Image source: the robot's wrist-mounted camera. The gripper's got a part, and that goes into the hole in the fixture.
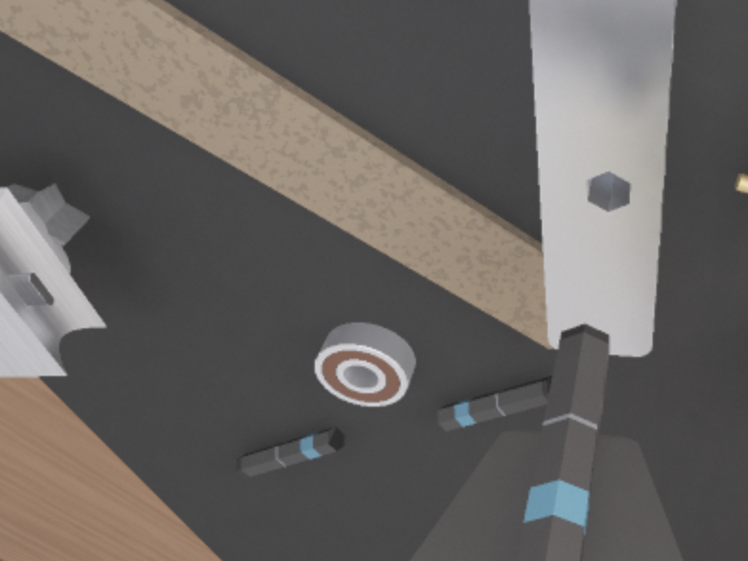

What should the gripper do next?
It's lined up and straight, so slide it straight in.
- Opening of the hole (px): [608, 192]
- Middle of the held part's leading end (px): [585, 343]
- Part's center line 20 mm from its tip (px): [568, 449]
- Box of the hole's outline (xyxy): [587, 172, 630, 211]
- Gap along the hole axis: 39.8 mm
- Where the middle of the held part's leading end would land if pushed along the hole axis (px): [609, 192]
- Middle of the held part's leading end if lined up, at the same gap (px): [584, 343]
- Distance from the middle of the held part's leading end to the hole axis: 0.2 mm
